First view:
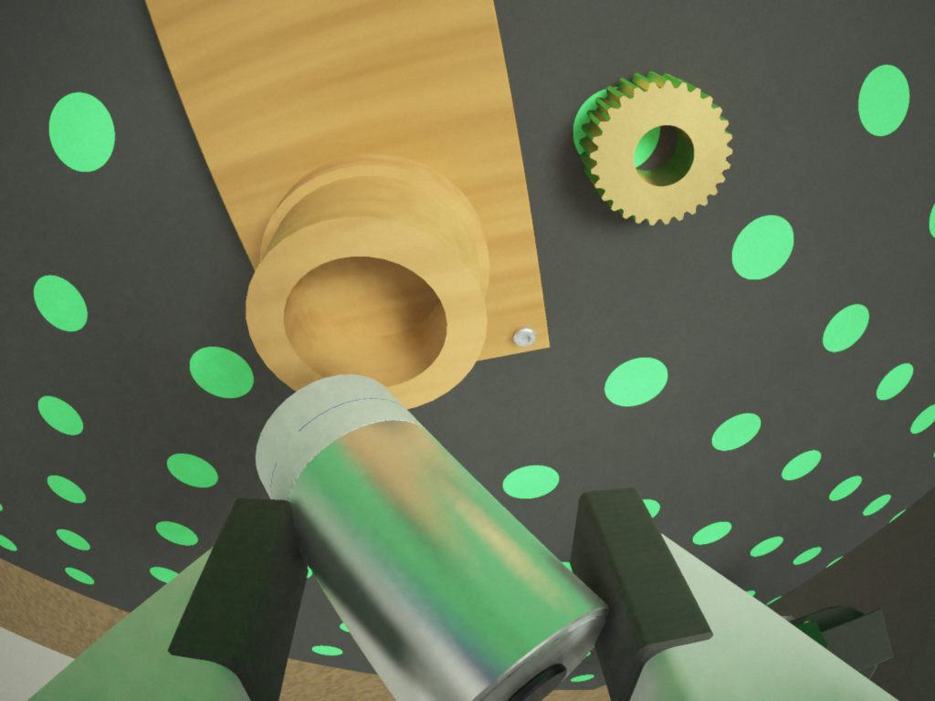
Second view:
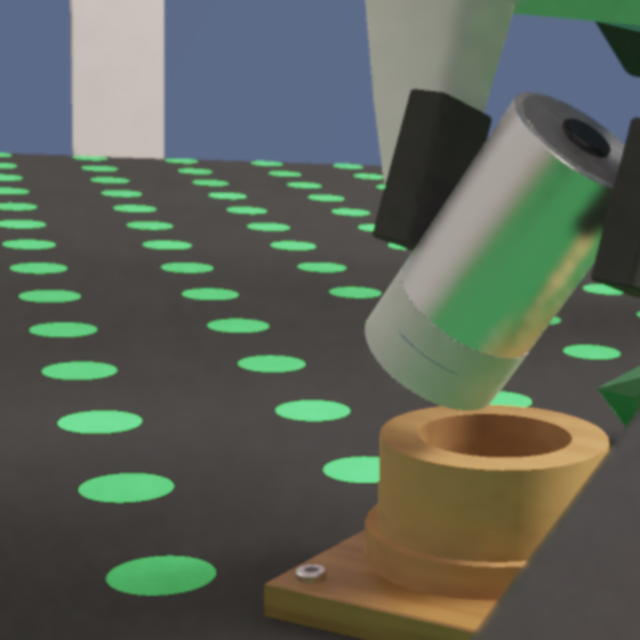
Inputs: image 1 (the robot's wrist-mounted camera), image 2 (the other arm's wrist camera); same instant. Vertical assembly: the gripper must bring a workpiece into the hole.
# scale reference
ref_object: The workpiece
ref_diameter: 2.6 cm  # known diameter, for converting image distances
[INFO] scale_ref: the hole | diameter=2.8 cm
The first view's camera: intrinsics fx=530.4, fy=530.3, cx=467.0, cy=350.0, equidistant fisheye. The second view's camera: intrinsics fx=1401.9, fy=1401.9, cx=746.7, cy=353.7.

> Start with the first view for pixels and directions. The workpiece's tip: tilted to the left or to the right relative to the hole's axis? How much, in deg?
31° left
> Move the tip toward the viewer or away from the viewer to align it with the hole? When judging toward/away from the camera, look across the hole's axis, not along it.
Toward
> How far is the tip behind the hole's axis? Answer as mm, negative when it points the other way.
13
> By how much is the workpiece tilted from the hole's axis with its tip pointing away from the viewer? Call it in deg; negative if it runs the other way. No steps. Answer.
14
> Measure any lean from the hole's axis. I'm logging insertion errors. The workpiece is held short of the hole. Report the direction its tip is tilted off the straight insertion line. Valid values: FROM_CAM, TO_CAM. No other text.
FROM_CAM
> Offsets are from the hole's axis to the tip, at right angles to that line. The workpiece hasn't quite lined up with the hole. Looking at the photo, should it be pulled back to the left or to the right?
It should be pulled back to the right.
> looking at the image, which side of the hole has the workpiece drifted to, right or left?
left
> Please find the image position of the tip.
[329, 441]
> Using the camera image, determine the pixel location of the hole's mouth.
[364, 328]
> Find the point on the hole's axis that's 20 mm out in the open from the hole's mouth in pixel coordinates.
[351, 415]
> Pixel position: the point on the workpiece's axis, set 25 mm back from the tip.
[409, 547]
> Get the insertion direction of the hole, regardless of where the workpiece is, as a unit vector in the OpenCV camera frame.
[-0.06, -0.64, 0.77]
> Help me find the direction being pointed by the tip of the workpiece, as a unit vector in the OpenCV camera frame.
[-0.59, -0.46, 0.66]
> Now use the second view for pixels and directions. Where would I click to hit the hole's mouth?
[496, 434]
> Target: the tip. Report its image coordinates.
[431, 360]
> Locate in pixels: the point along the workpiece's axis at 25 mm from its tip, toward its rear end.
[504, 254]
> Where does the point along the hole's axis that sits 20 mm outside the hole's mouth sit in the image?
[501, 329]
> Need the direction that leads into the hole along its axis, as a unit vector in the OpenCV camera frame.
[-0.09, 0.97, 0.22]
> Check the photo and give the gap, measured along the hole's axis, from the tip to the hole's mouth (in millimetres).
15
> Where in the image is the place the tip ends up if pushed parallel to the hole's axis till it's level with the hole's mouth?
[427, 440]
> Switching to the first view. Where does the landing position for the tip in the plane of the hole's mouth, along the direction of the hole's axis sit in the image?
[339, 380]
